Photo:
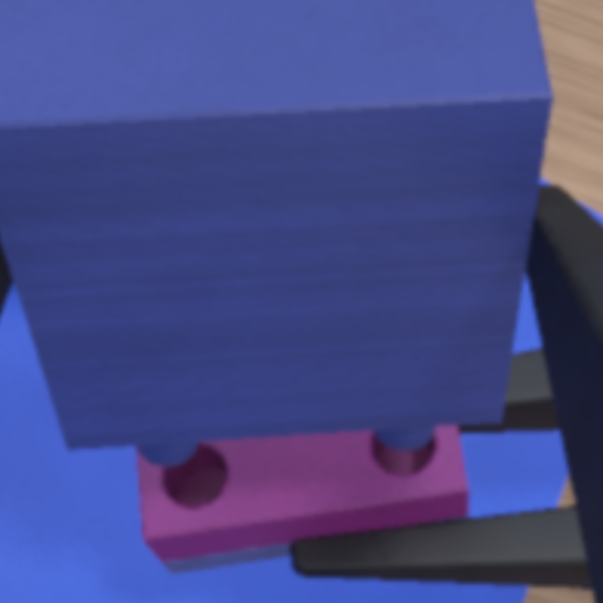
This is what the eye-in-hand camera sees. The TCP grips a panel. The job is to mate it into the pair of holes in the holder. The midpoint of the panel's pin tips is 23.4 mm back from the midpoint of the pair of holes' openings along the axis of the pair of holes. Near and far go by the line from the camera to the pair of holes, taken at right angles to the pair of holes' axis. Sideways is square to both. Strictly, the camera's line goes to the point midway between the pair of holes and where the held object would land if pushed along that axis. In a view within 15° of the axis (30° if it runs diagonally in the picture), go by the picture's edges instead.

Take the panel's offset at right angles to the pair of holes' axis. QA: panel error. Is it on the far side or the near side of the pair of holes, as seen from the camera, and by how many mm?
Near side, 3.2 mm
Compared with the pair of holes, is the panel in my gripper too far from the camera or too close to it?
It's too close to the camera.
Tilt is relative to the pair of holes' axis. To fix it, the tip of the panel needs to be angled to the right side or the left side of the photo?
It needs to be angled to the right side.
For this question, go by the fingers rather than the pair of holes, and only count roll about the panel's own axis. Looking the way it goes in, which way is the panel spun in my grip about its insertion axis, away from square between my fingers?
Counterclockwise
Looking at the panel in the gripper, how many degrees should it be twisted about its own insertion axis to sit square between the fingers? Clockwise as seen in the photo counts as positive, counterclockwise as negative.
3°
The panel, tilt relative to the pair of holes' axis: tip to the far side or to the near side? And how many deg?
near side, 9°
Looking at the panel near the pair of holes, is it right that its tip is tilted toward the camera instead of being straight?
Yes
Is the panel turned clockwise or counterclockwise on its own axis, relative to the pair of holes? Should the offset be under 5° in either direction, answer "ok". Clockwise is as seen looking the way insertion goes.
ok
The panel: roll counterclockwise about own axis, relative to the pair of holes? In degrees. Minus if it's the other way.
-3
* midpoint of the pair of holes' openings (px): (298,458)
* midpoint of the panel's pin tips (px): (286,431)
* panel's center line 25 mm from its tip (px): (278,322)
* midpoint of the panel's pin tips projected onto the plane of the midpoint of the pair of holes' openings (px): (305,481)
